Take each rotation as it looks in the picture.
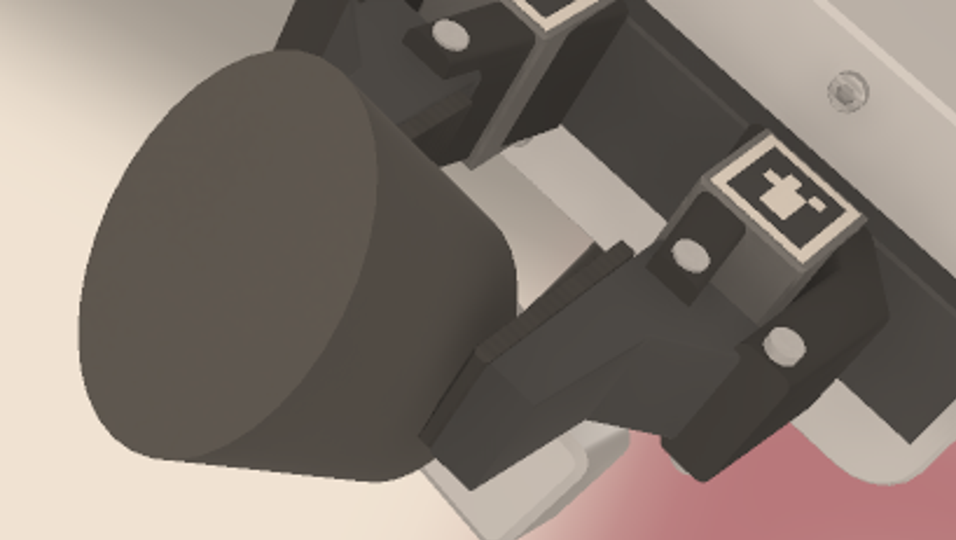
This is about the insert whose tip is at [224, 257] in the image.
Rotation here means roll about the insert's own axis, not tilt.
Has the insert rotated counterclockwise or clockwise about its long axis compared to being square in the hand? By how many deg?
Counterclockwise, 17°
